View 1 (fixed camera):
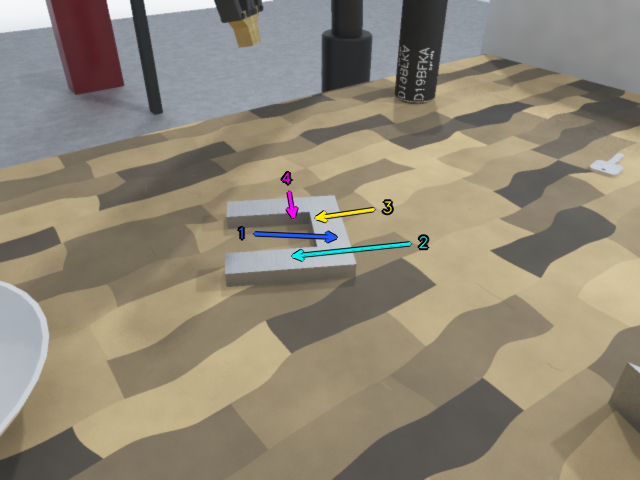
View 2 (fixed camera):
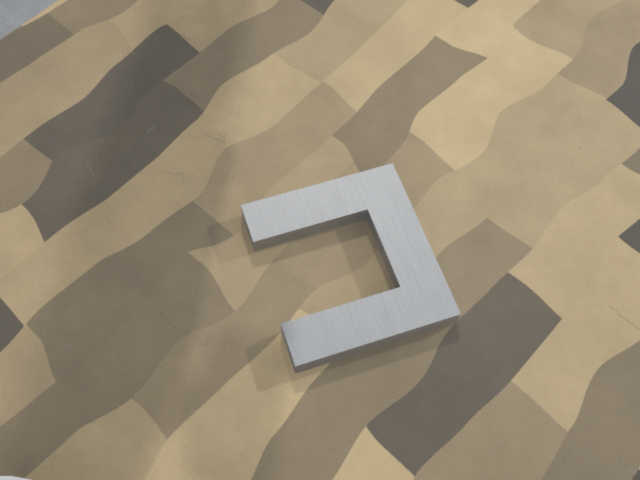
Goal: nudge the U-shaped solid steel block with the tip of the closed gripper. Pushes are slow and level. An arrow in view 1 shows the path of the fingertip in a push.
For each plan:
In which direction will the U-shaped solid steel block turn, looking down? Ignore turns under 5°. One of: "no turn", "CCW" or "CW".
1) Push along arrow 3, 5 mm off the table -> CCW
